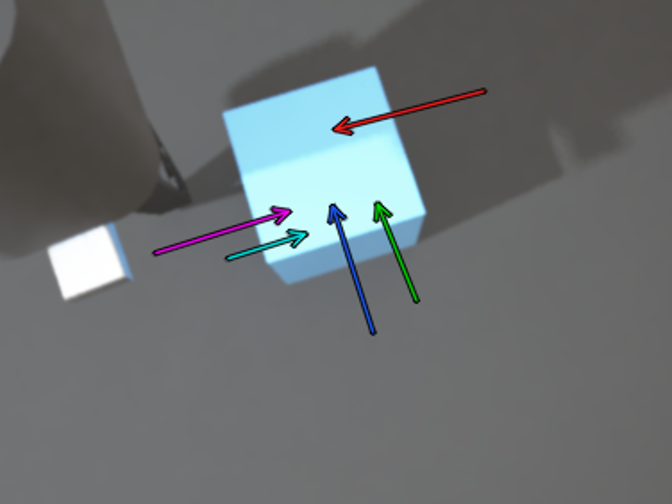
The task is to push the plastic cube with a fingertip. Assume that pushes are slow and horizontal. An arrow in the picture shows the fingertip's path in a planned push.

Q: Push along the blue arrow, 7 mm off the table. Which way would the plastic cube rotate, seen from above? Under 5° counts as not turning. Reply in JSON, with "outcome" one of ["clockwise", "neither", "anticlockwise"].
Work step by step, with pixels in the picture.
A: The push goes from [373, 332] to [332, 206].
In the picture, it goes mostly up.
The center of mass is at [327, 184]. Projected to the push's height, it's at [330, 197].
The push's line passes through the center of mass.
Pushing up, through the center of mass, slides it with almost no turn.
Answer: {"outcome": "neither"}
